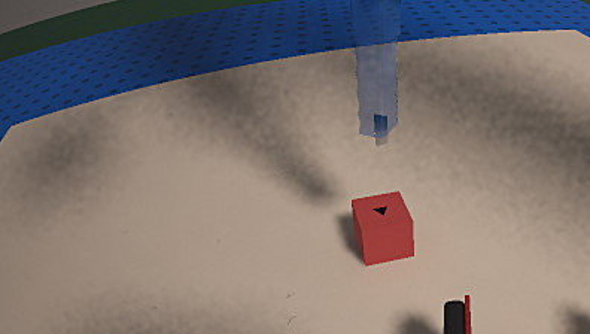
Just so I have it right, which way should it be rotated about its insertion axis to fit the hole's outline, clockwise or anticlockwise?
Anticlockwise
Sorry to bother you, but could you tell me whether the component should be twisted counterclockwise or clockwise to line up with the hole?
Counterclockwise
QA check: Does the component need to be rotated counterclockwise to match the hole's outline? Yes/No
Yes
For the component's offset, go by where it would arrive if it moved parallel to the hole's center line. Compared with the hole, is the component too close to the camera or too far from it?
Too close
